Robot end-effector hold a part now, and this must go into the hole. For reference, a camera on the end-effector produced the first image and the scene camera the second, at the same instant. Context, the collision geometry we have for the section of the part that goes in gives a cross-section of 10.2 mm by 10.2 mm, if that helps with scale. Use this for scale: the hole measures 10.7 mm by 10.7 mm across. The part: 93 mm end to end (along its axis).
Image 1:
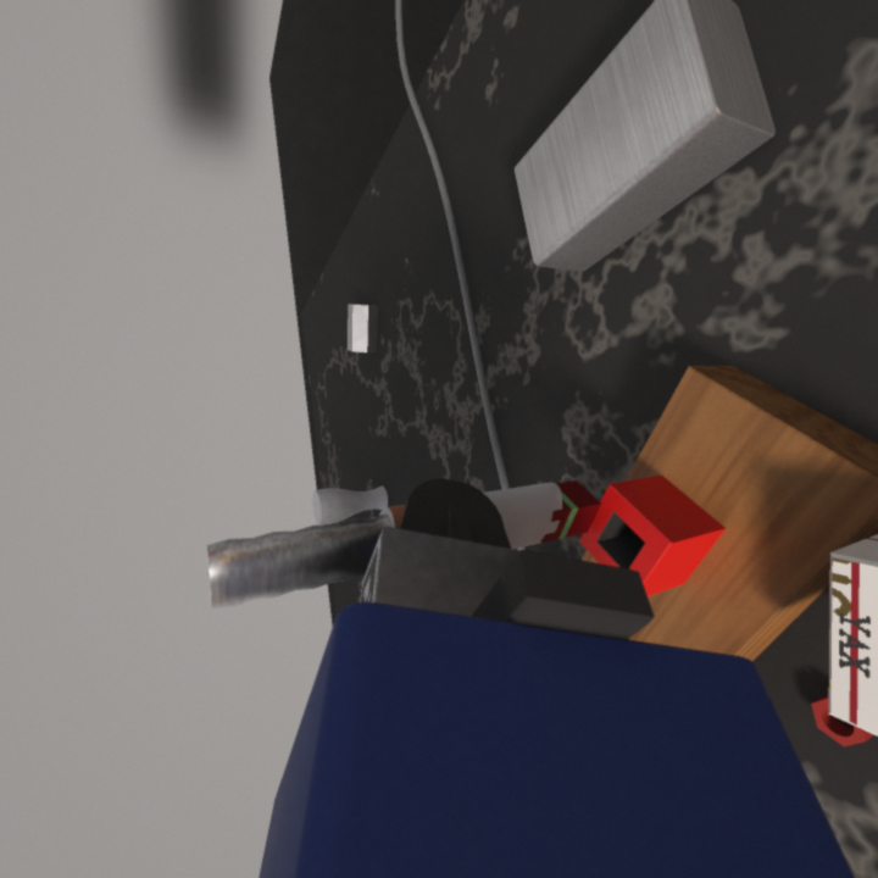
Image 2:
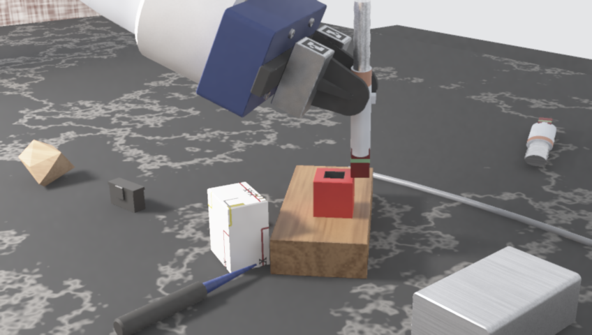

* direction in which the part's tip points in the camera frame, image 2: [0.02, 0.93, 0.36]
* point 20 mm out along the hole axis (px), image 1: (559, 557)
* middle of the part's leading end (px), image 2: (359, 174)
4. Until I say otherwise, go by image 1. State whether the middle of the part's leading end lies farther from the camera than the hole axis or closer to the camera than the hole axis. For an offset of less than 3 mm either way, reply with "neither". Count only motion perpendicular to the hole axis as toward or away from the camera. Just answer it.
farther
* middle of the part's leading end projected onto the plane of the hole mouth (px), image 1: (584, 505)
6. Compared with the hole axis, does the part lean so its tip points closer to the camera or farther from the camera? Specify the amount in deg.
farther, 1 deg
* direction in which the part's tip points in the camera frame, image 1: [0.88, -0.07, 0.48]
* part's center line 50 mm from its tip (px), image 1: (420, 537)
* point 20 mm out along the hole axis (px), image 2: (334, 139)
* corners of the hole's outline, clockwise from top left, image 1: (613, 512), (644, 542), (625, 572), (597, 541)
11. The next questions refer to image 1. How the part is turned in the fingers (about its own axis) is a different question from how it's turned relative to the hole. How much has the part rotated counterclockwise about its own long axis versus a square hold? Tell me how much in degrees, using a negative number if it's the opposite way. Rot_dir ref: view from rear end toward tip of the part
13
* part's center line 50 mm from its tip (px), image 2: (361, 84)
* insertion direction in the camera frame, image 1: [0.88, -0.08, 0.47]
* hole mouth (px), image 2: (334, 174)
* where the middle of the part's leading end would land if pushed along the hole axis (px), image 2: (359, 175)
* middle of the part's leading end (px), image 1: (583, 505)
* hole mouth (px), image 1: (619, 542)
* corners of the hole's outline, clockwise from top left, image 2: (325, 171), (344, 171), (343, 178), (323, 178)
